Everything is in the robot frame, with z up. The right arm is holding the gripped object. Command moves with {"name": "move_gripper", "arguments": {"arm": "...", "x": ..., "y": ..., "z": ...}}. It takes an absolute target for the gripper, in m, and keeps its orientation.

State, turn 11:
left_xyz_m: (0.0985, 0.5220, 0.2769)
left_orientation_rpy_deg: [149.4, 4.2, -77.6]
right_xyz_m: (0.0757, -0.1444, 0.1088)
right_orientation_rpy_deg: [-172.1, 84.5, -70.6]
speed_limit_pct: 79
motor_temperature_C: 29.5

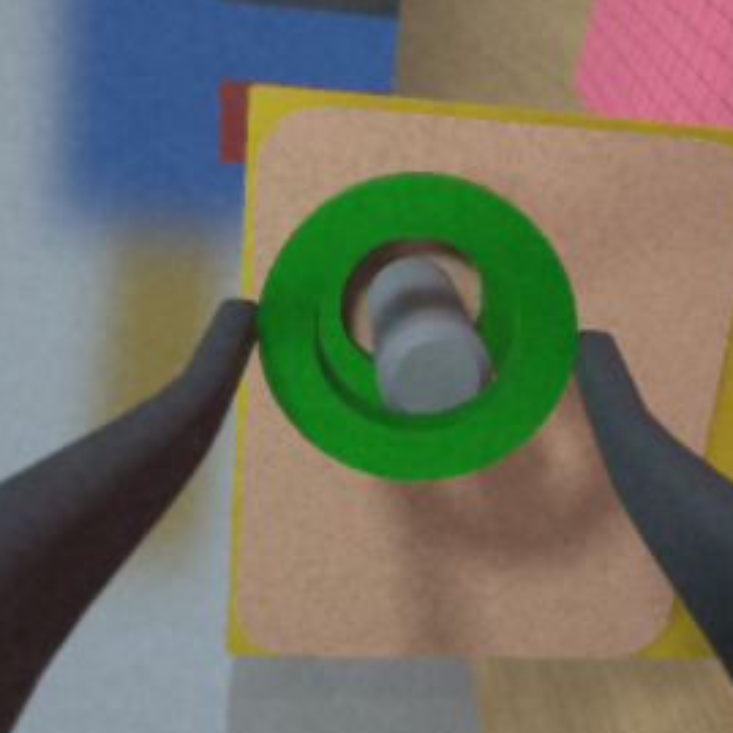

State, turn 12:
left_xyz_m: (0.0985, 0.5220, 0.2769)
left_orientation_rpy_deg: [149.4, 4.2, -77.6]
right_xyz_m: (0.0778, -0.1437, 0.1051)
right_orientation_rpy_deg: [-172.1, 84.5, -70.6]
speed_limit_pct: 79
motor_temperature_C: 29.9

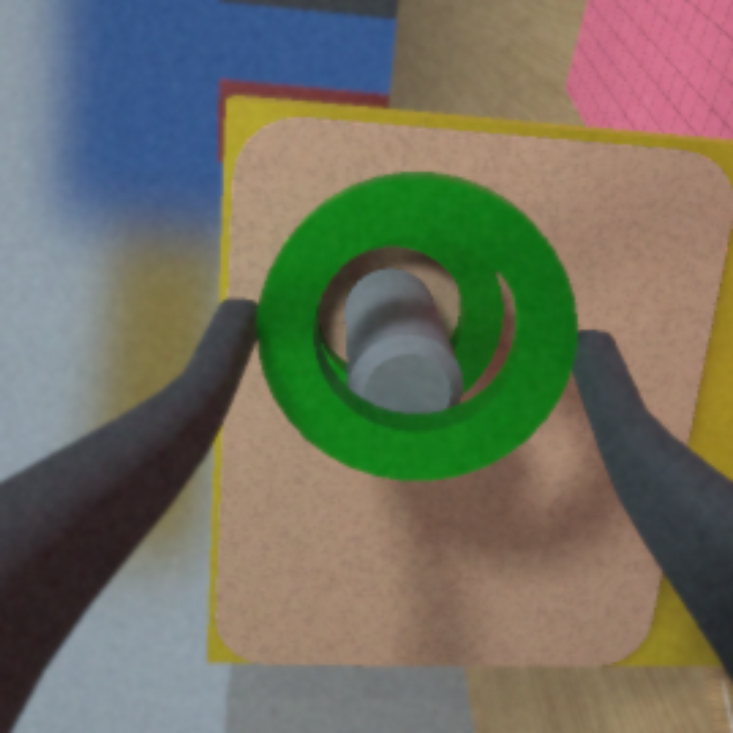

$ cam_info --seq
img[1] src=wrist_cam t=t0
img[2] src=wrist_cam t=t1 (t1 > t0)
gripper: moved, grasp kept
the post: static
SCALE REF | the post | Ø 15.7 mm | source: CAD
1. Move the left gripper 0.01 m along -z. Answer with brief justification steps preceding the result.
Now at (0.0985, 0.5220, 0.2769)
Move by (0.0000, 0.0000, -0.0100)
x: 0.0985 + 0.0000 = 0.0985
y: 0.5220 + 0.0000 = 0.5220
z: 0.2769 - 0.0100 = 0.2669
Answer: {"name": "move_gripper", "arguments": {"arm": "left", "x": 0.0985, "y": 0.5220, "z": 0.2669}}
